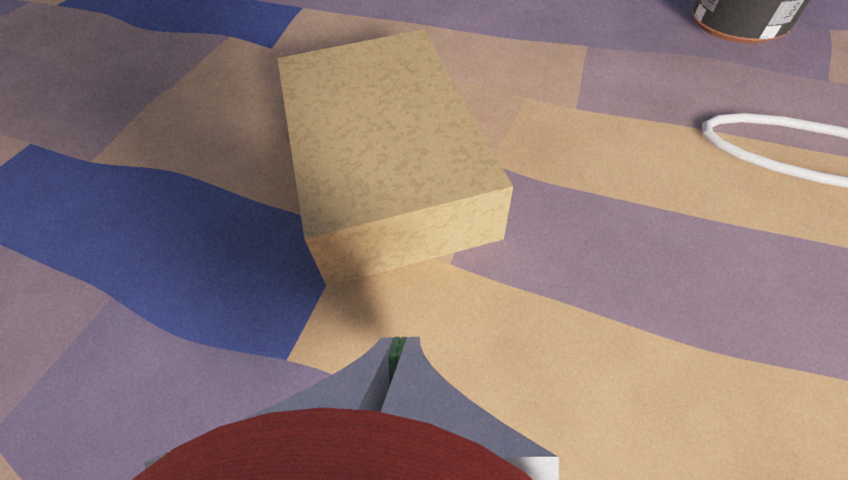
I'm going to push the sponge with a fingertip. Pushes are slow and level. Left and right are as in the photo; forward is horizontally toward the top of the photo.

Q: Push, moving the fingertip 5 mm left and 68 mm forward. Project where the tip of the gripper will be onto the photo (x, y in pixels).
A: [394, 189]

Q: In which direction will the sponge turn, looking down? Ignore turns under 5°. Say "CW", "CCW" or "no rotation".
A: no rotation

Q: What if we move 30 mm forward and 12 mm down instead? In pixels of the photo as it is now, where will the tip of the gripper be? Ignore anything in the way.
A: [407, 292]

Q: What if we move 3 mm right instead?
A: [412, 364]

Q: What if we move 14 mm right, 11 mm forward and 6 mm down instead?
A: [449, 334]
